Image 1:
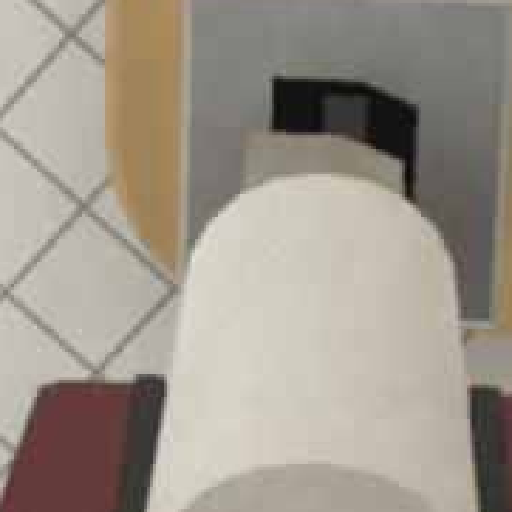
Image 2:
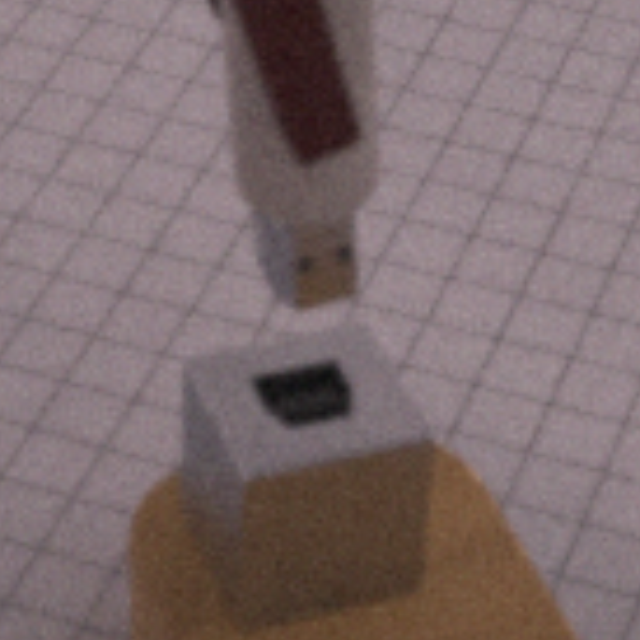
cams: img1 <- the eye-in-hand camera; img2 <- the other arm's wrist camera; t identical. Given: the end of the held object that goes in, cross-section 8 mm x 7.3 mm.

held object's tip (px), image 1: x=323, y=212
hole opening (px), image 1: x=342, y=158
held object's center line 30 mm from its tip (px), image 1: x=314, y=473
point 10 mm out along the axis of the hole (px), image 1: x=328, y=199
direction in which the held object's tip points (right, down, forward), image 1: [0.04, -0.39, 0.92]
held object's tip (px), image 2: x=313, y=279
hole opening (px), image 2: x=306, y=395
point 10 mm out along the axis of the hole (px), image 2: x=310, y=310
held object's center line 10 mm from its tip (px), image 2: x=308, y=196
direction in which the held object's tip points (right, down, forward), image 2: [0.10, 0.71, 0.69]
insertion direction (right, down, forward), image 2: [0.02, 0.78, 0.62]
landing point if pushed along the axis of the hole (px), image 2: x=308, y=395
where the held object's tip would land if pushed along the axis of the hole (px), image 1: x=342, y=155
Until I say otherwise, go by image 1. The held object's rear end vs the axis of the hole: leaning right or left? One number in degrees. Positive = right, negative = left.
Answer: +4
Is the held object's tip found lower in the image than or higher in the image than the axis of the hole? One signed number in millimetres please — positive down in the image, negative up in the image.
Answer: -0.2
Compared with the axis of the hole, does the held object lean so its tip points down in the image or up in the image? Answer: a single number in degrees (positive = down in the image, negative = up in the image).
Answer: -6
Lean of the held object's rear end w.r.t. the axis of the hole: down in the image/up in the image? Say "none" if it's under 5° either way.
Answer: down
